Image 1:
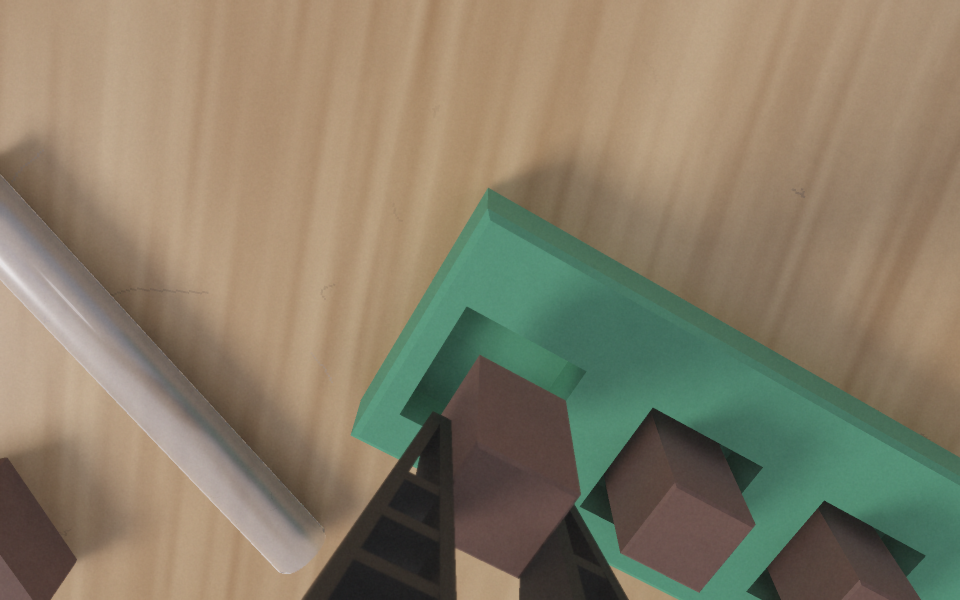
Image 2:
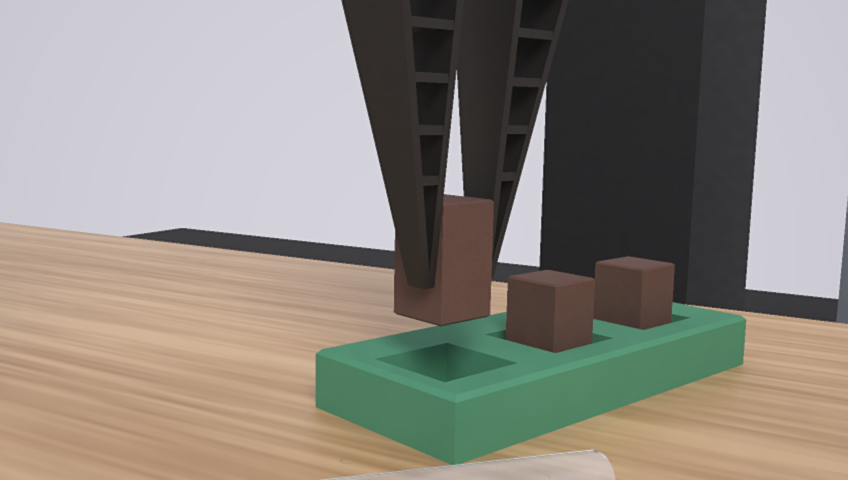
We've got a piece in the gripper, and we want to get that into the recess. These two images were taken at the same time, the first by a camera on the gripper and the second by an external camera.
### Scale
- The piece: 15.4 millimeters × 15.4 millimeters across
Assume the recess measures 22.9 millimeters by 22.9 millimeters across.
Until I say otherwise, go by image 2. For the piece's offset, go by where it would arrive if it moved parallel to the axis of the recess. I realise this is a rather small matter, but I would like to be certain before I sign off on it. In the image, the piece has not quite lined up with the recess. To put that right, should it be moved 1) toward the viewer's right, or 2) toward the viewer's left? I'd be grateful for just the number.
1
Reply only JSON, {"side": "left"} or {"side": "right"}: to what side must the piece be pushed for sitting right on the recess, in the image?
{"side": "right"}
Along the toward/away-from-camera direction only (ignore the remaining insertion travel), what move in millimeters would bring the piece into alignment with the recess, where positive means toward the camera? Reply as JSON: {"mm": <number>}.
{"mm": 1}
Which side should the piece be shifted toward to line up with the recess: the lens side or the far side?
the lens side
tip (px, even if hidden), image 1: (497, 414)
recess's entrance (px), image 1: (491, 393)
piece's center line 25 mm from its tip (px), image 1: (498, 507)
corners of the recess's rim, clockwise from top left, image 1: (466, 306), (586, 371), (515, 473), (399, 414)
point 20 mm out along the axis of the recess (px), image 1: (491, 456)
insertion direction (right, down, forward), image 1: [0.01, -0.36, 0.93]
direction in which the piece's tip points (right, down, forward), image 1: [0.01, -0.36, 0.93]
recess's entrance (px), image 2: (446, 361)
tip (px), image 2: (441, 315)
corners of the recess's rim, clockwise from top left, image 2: (374, 358), (447, 342), (518, 363), (444, 382)
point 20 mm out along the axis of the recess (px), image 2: (448, 273)
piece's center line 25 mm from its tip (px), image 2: (444, 205)
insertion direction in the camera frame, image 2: [-0.02, 0.99, 0.15]
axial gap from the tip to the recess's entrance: 10 mm
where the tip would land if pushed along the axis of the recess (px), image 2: (440, 359)
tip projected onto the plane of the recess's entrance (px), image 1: (497, 385)
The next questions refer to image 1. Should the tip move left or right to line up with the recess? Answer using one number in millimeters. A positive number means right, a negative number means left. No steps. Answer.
-1
